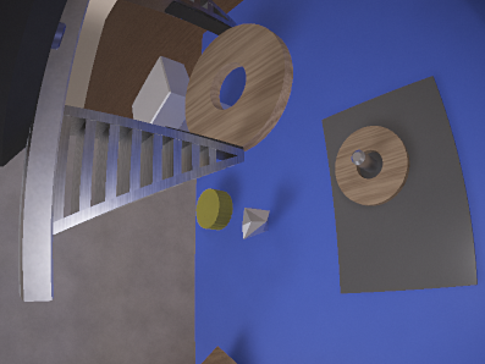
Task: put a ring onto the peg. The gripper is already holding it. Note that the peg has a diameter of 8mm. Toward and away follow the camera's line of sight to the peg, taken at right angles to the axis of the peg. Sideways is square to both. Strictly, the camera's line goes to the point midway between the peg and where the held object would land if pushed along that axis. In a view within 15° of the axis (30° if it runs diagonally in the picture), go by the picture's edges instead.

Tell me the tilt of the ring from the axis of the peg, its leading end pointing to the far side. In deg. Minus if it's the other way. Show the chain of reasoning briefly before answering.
If it were straight, the ring would be seen about 57° from end-on
It's seen about 50° from end-on
Its rear end leans 57 - 50 = 7° to the near side, so its leading end points to the far side
Final answer: 7
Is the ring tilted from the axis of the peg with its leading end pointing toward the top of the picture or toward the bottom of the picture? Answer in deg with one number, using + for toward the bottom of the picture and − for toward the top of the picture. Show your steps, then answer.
Leading end at (236, 89)
10 mm back along its center line: (213, 80)
If it were straight, that would be at (211, 78)
The difference has a component of 1.0 px toward the bottom of the picture
At about 3.2 px/mm, that's 1.0 / 3.2 = 0.3 mm
Its rear end leans asin(0.3 / 10) = 2° that way, so its leading end points toward the top of the picture
Final answer: -2
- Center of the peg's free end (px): (356, 156)
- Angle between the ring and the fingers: 5°
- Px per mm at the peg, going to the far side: 1.7
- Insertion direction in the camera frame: [0.78, 0.05, 0.63]
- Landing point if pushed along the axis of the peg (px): (357, 154)
